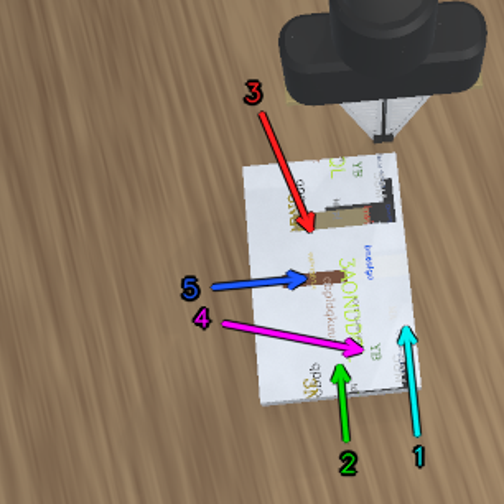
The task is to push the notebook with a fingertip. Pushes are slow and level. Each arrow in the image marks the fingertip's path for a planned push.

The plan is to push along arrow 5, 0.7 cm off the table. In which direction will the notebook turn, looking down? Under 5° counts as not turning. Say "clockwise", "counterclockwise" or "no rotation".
no rotation
